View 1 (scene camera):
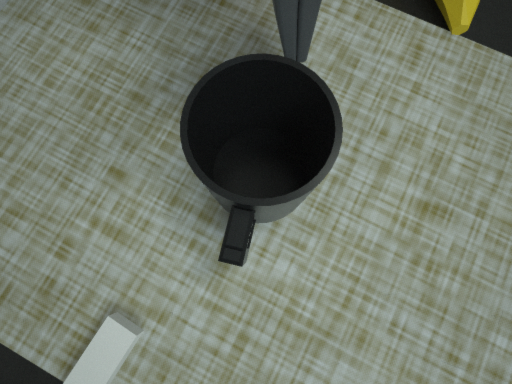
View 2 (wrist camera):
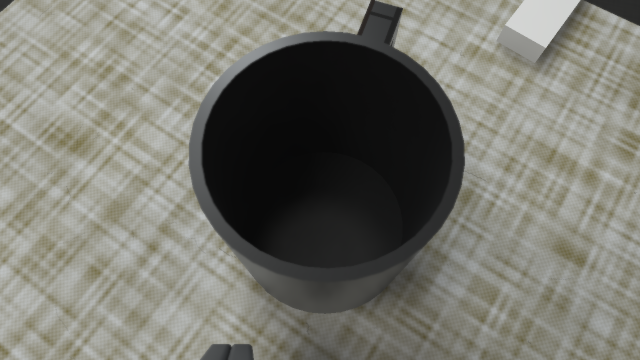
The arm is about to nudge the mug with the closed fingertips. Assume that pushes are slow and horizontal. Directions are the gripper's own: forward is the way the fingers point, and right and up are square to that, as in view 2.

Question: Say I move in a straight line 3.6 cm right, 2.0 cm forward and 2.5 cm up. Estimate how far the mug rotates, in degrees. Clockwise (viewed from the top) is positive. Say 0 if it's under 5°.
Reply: -19

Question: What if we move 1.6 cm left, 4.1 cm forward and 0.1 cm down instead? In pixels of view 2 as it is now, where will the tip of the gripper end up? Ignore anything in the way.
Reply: (212, 284)

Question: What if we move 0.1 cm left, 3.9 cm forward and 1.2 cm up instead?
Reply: (247, 257)

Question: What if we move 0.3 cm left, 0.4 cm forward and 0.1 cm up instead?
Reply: (224, 339)
